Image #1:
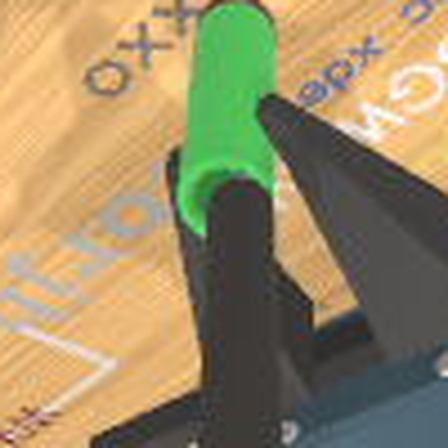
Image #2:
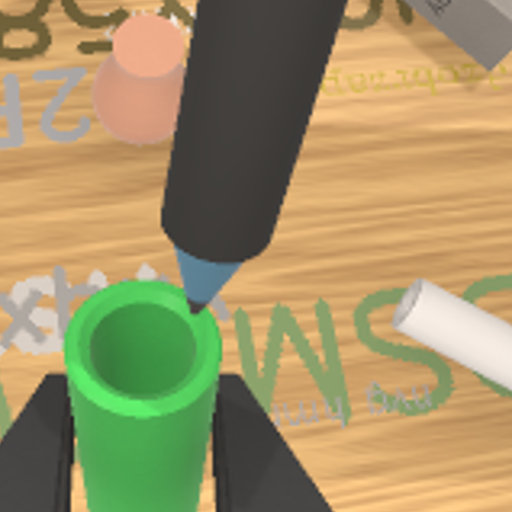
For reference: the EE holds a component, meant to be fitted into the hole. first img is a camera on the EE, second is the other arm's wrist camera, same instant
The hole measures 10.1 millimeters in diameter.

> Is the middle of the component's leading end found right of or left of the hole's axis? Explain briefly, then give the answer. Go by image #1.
Leading end at (240, 172), hole at (224, 202)
Gap along the axis ≈ 0.2 mm
Pushed straight in, it lands at (240, 171)
Its miss has a component of 14.1 px right
Scale that way ≈ 6.53 px/mm
Offset = 14.1 / 6.53 = 2.2 mm
=> Right

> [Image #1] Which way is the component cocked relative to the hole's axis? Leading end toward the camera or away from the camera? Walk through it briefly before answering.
If it were straight, the component would be seen about 33° from end-on
It's seen about 24° from end-on
Its back end leans 33 - 24 = 9° toward the camera, so its leading end points away from the camera
=> Away

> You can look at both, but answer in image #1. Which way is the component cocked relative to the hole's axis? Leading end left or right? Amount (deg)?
Left, 1 degree

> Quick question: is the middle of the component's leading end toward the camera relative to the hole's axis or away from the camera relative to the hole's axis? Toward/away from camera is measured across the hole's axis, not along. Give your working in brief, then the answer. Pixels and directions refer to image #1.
Image #1: leading end at (240, 172), hole at (224, 202)
Image #2: leading end at (194, 311), hole at (142, 341)
Let g be the gap along the axis, d the offset away from image #1's camera, and s the offset to the right in image #1
s ≈ 2.2 mm
In image #1 it looks -4.4 mm out along the axis: 0.57 g + 0.82 d - 0.01 s = -4.4
In image #2 it looks 2.8 mm out along the axis: 0.51 g - 0.7 d - 0.5 s = 2.8
Solving: g = 0.2 mm, d = -5.5 mm
=> Toward

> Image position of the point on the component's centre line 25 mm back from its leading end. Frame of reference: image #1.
(240, 255)

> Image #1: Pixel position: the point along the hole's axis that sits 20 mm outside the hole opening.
(219, 287)

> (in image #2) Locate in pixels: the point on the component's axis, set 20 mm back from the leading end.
(234, 148)

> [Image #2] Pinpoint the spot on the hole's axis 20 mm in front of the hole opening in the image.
(142, 200)

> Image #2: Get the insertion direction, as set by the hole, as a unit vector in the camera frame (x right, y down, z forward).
[0.00, 0.63, 0.77]

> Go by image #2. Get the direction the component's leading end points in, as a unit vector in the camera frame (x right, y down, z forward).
[-0.11, 0.71, 0.69]

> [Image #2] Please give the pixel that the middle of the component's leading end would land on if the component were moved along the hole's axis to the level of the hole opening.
(194, 312)

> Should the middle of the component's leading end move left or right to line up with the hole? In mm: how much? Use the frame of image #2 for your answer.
Left, 4.7 mm
